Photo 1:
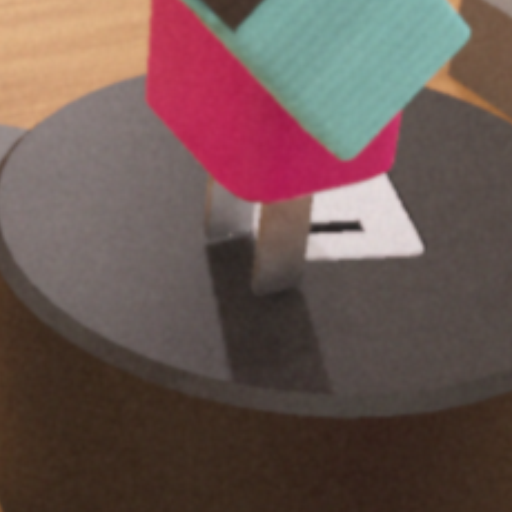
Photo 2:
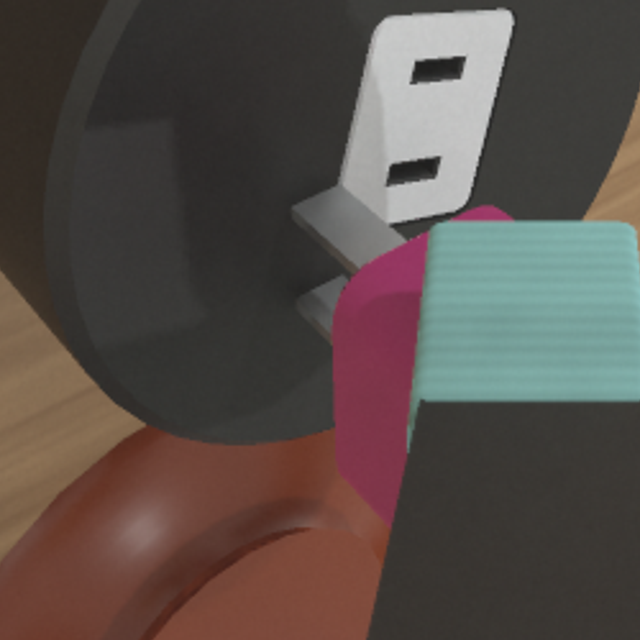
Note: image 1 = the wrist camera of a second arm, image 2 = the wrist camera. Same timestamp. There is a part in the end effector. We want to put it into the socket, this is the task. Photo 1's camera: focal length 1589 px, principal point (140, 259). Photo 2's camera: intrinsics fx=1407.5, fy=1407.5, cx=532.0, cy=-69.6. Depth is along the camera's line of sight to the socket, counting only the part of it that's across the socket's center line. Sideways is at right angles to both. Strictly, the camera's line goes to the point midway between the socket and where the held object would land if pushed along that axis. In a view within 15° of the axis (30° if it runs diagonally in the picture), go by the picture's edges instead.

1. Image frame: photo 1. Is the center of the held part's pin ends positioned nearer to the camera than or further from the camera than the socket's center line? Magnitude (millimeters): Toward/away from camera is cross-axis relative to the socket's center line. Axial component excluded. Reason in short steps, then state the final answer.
Photo 1: tip at (251, 260), socket at (322, 200)
Photo 2: tip at (315, 245), socket at (426, 120)
Let g be the gap along the axis, d the offset away from photo 1's camera, and s the offset to the right in photo 1
s ≈ -8.1 mm
In photo 1 it looks -8.4 mm out along the axis: 0.85 g + 0.52 d + 0.01 s = -8.4
In photo 2 it looks 17.9 mm across the axis (down is positive): -0.97 d - 0.25 s = 17.9
Solving: g = 0.2 mm, d = -16.4 mm
=> 16.4 mm nearer
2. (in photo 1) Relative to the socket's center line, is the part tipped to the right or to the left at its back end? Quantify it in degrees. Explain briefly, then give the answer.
Tip at (251, 260)
20 mm back along its center line: (266, 122)
If it were straight, that would be at (265, 119)
The difference has a component of 1.1 px to the right
At about 8.6 px/mm, that's 1.1 / 8.6 = 0.1 mm
Its back end leans asin(0.1 / 20) = 0° that way
=> 0 degrees
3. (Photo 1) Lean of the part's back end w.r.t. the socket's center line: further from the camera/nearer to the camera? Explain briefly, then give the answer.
If it were straight, the part would be seen about 56° from end-on
It's seen about 54° from end-on
Its back end leans 56 - 54 = 2° nearer to the camera, so its tip points further from the camera
=> Nearer
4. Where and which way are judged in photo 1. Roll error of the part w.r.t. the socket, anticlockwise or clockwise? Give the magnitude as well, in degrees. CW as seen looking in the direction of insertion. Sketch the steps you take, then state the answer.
Across its tip, its midline runs from (229, 266) to (273, 255)
Matched to the socket, that would run from (226, 261) to (276, 259)
So it's rolled about 17° anticlockwise
=> 17 degrees anticlockwise
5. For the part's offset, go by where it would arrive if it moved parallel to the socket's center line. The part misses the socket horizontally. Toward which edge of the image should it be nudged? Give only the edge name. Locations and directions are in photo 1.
right
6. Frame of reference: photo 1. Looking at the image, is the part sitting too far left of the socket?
Yes
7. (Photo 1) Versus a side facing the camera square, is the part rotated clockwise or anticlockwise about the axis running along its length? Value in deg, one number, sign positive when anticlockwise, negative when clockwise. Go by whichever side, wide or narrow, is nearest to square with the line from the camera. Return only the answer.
32
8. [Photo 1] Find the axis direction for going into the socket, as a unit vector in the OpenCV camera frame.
[-0.04, 0.82, 0.56]
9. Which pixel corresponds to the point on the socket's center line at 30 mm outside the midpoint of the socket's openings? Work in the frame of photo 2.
(612, 250)
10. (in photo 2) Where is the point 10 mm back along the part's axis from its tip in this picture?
(369, 294)
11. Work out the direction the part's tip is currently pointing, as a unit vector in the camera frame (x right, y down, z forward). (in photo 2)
[-0.66, -0.37, 0.65]
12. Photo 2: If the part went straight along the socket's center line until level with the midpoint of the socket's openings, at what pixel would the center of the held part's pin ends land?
(314, 243)
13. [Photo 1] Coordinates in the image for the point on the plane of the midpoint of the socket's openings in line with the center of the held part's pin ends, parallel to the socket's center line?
(251, 263)
